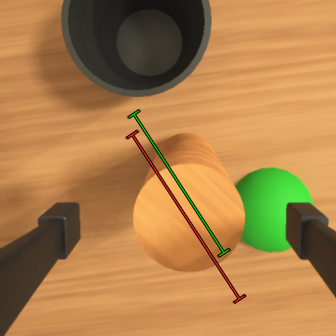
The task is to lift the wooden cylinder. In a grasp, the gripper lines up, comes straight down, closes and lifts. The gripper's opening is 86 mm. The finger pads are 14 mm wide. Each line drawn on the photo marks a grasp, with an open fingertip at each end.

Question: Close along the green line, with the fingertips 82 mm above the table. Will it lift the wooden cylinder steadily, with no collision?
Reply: Yes.
